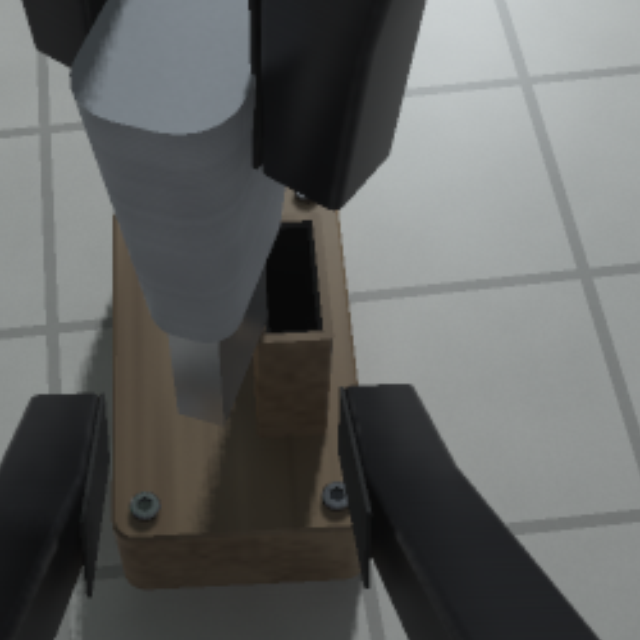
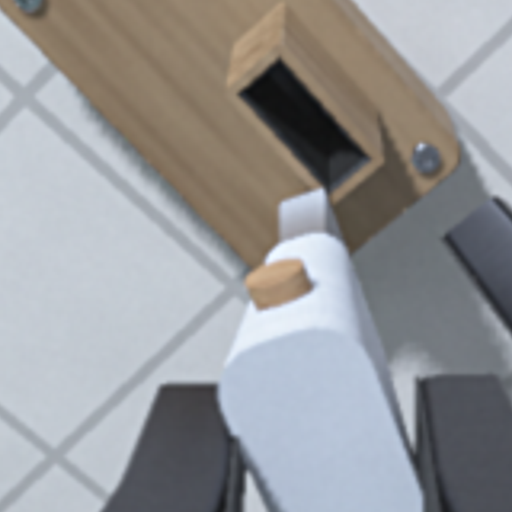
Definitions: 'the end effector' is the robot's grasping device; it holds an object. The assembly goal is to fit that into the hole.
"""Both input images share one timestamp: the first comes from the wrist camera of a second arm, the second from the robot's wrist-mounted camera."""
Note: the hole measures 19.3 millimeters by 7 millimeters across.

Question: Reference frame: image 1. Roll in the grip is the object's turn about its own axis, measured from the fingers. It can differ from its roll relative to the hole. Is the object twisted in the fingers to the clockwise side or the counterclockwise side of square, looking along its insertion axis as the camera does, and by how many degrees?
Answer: the counterclockwise side, 18 degrees
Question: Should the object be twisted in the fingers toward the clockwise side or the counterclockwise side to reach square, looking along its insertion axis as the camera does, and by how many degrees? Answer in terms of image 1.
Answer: the clockwise side, 18 degrees
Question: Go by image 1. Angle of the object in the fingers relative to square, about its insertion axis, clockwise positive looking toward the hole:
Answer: -18°
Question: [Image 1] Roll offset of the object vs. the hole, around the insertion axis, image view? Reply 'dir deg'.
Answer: cw 22
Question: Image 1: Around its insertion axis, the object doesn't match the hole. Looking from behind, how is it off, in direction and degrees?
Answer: Clockwise by 22°
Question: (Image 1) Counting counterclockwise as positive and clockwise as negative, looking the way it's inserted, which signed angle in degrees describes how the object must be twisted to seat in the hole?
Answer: 22°
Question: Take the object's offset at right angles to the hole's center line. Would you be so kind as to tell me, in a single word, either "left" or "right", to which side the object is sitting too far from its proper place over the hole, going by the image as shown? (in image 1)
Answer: left
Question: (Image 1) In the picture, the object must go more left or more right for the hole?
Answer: More right
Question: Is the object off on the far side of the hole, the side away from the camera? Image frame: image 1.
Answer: No
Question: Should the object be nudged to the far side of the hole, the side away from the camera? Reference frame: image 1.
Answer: Yes
